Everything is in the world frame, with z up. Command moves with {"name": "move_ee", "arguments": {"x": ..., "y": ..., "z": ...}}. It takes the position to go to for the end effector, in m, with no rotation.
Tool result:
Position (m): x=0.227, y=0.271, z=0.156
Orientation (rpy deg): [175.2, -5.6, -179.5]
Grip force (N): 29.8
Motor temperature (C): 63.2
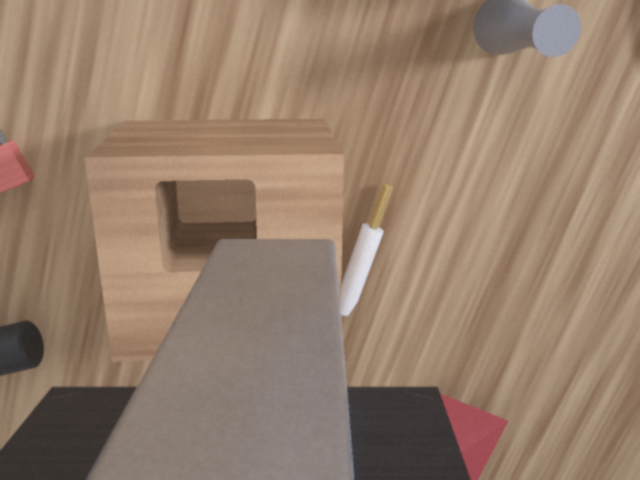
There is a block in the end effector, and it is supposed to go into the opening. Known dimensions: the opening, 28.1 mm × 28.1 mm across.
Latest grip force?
29.8 N
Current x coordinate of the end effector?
0.227 m
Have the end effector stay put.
{"name": "move_ee", "arguments": {"x": 0.227, "y": 0.271, "z": 0.156}}
